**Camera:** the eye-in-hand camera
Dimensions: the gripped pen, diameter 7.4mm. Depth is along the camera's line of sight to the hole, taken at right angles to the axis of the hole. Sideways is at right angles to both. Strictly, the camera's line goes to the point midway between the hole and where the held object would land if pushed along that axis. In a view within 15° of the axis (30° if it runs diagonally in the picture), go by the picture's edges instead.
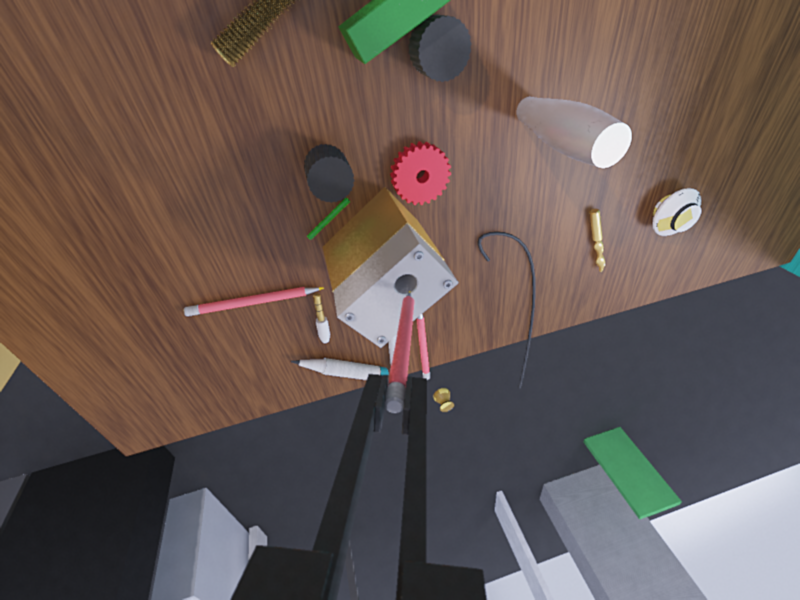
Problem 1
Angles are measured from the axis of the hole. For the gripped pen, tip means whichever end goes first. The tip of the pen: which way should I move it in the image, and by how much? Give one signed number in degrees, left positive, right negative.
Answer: 12°

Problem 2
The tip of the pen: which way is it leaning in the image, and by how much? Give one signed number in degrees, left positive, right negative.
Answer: -12°

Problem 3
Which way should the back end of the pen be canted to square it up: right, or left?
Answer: It should be canted right.

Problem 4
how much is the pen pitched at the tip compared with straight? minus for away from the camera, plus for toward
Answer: -17°

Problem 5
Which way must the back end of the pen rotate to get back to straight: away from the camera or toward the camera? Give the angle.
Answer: Away from the camera, 17°

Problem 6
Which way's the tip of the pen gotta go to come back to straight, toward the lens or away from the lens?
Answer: Toward

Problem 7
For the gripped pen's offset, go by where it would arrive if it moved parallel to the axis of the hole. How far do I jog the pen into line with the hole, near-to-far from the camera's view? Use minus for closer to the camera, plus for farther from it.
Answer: -6.0 mm

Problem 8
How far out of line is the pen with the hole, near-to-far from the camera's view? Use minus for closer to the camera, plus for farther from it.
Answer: +6.0 mm

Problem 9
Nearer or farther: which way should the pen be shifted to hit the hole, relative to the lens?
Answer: Nearer
